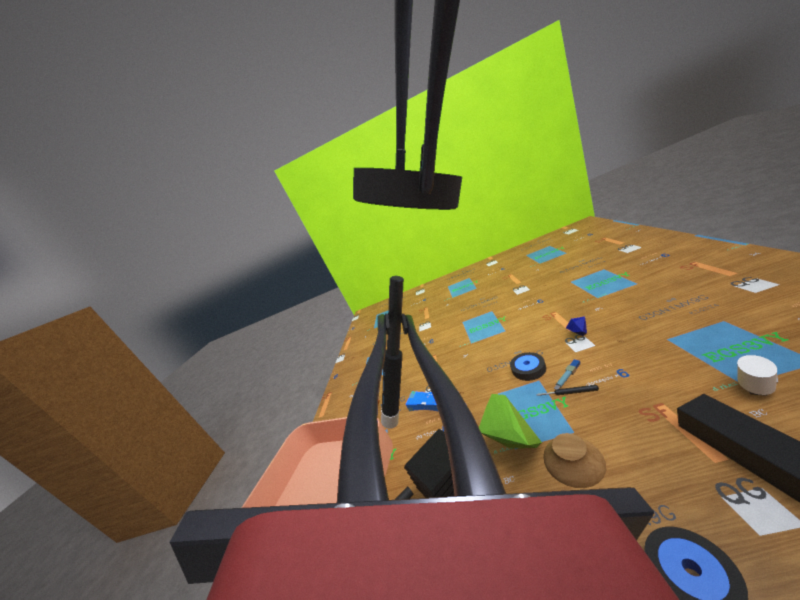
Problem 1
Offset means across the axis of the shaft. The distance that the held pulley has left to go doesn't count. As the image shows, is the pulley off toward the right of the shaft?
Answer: Yes

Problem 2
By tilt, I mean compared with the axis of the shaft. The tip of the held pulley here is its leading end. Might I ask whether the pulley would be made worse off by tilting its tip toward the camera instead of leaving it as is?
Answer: Yes
